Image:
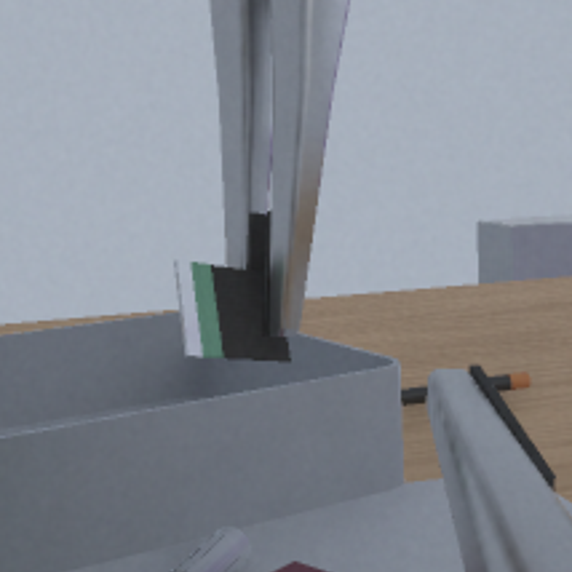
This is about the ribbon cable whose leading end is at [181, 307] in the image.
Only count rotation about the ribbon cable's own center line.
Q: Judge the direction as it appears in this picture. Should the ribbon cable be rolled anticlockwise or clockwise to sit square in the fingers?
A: Clockwise
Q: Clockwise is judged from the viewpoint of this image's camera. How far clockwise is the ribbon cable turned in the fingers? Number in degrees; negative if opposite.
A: -16
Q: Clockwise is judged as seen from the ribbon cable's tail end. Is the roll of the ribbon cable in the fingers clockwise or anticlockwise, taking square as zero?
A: Clockwise
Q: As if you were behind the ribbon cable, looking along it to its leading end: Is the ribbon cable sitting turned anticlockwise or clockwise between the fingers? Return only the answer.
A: Clockwise
